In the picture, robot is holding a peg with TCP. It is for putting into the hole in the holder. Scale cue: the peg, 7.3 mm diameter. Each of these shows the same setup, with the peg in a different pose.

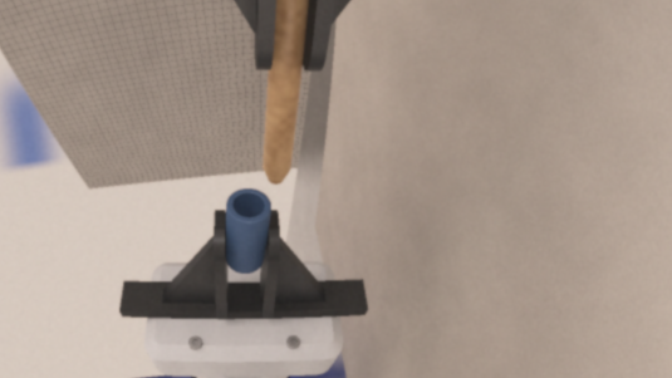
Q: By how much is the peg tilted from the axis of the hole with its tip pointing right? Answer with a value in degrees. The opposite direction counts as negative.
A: 2
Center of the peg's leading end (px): (275, 178)
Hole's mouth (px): (249, 204)
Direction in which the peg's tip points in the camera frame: [0.01, 0.66, 0.75]
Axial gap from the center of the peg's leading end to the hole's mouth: 0 mm

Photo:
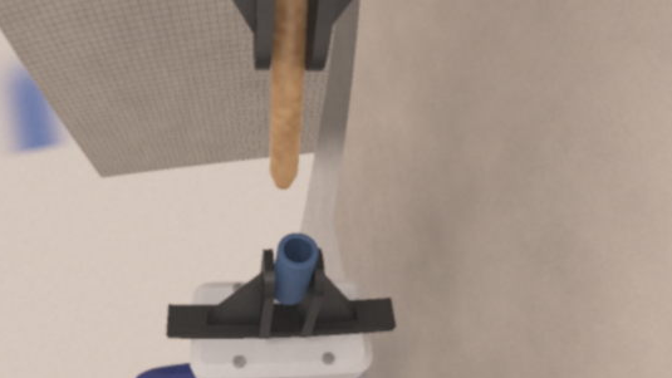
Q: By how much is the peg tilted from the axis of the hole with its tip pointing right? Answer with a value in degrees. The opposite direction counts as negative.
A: 4
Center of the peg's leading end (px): (283, 184)
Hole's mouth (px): (298, 249)
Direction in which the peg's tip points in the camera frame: [0.05, 0.71, 0.71]
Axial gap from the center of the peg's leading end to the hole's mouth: 14 mm

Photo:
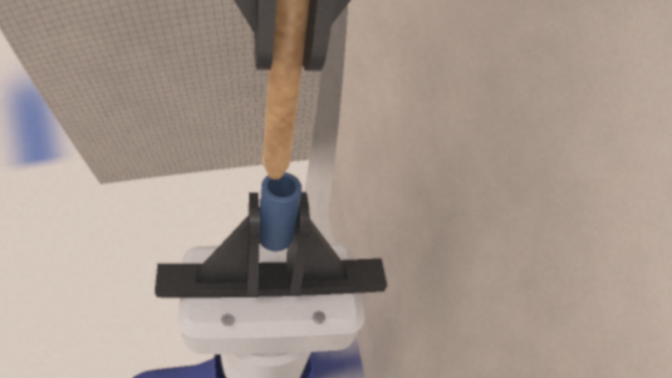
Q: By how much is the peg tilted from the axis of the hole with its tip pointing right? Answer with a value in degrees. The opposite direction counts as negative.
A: 0
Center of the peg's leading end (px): (275, 173)
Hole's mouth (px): (281, 185)
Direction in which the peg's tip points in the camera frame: [0.01, 0.62, 0.79]
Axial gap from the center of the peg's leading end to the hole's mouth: 5 mm

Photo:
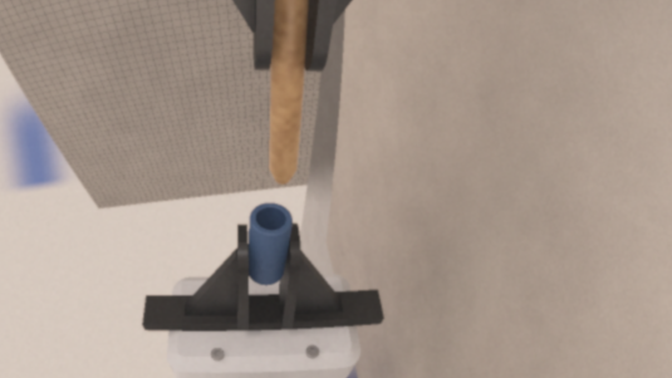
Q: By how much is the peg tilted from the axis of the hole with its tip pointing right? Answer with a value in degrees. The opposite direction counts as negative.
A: 2
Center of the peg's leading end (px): (282, 178)
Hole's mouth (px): (271, 217)
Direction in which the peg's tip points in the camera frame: [0.05, 0.66, 0.75]
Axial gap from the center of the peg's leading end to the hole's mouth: 7 mm
